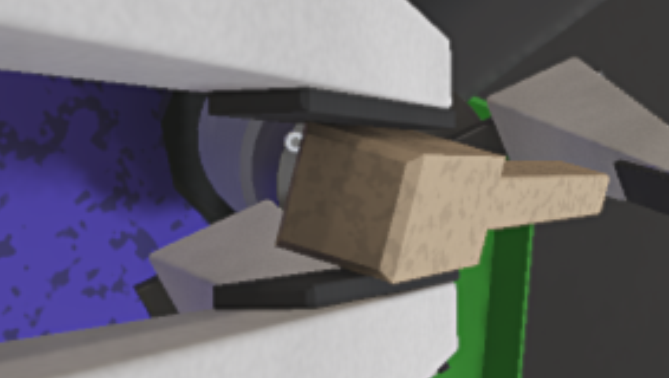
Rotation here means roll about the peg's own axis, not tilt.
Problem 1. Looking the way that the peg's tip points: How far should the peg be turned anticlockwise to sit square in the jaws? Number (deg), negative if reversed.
17
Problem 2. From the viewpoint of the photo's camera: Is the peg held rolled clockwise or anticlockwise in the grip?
Clockwise
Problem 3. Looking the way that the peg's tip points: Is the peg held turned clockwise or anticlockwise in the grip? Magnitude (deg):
17° clockwise
